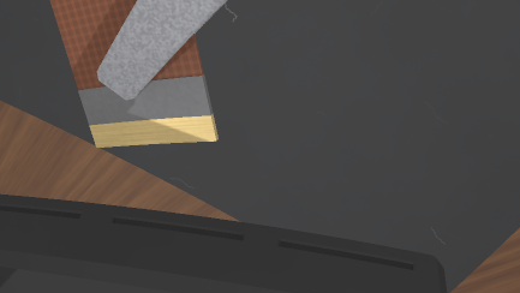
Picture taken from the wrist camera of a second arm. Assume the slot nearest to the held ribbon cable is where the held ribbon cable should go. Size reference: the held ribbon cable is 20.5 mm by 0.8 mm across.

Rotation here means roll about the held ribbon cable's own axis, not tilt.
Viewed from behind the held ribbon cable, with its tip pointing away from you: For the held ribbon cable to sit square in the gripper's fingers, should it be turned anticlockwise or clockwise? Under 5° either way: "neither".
Anticlockwise
